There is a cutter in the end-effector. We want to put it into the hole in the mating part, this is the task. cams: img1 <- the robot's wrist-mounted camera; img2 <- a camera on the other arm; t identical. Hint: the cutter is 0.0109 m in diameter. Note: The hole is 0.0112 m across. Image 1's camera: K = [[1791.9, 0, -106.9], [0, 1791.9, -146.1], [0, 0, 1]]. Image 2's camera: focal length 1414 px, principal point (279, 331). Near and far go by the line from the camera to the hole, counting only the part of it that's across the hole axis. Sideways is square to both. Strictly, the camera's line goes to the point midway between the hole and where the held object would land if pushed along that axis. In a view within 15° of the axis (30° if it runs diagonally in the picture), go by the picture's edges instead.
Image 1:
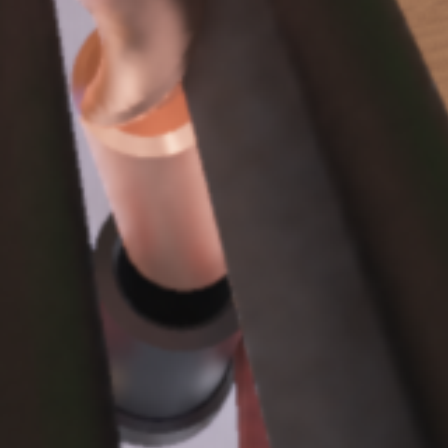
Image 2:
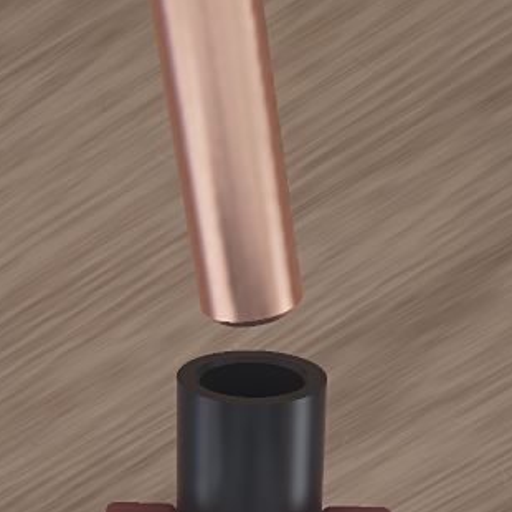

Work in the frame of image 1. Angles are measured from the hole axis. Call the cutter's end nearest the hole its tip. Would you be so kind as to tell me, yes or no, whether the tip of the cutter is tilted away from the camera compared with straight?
Yes

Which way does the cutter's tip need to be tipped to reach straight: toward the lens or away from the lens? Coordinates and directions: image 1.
Toward the lens, by 7.6°.

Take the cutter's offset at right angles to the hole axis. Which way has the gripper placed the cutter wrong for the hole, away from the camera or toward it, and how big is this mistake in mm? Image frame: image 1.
Away from the camera, 1.0 mm.

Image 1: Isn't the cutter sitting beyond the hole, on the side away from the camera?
Yes

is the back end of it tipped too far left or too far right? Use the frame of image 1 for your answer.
left

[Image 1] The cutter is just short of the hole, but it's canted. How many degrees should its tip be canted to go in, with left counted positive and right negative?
+6.9°
